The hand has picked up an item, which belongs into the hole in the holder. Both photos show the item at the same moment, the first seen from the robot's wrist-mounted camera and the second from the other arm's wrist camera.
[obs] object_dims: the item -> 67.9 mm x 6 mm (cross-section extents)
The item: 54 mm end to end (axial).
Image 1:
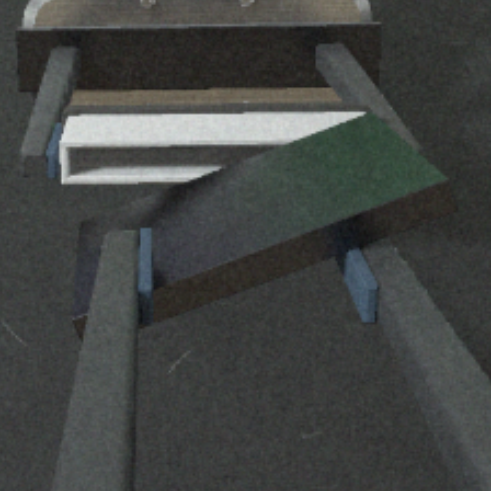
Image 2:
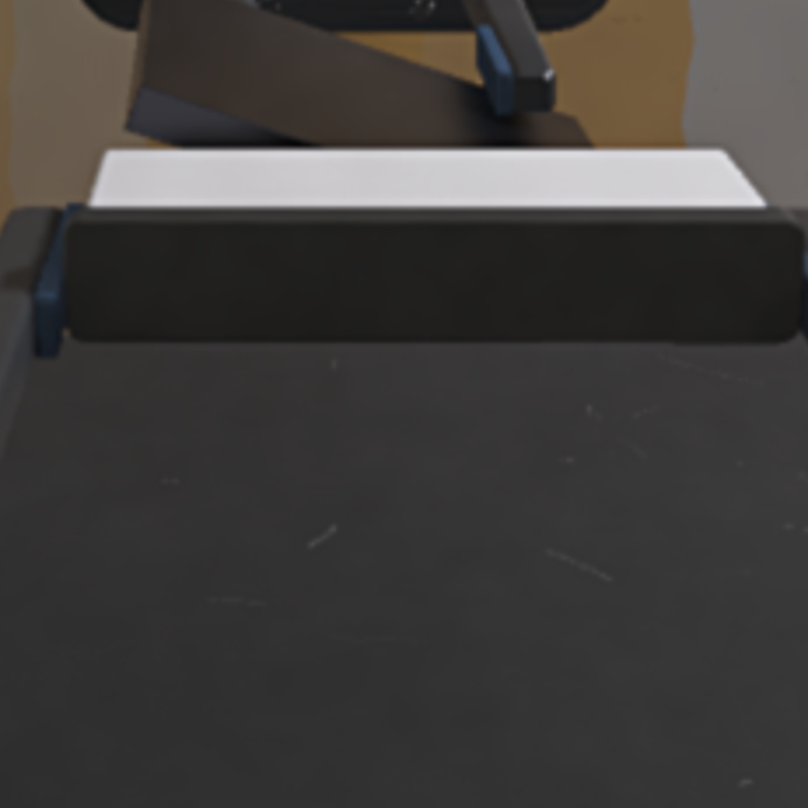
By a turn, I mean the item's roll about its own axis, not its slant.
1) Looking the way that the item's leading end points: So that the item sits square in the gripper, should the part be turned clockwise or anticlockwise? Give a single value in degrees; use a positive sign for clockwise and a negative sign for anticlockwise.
20.3
